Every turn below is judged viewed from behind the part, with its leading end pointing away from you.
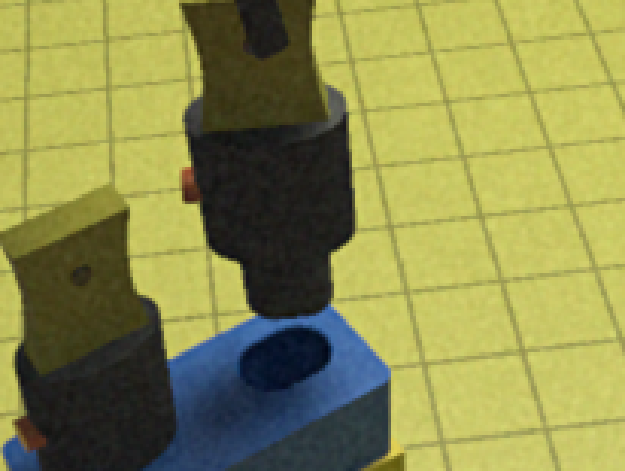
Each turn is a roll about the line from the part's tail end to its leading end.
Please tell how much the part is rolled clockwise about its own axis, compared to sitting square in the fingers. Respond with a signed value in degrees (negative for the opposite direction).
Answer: 21
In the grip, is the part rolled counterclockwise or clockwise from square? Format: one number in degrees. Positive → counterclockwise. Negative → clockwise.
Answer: -21
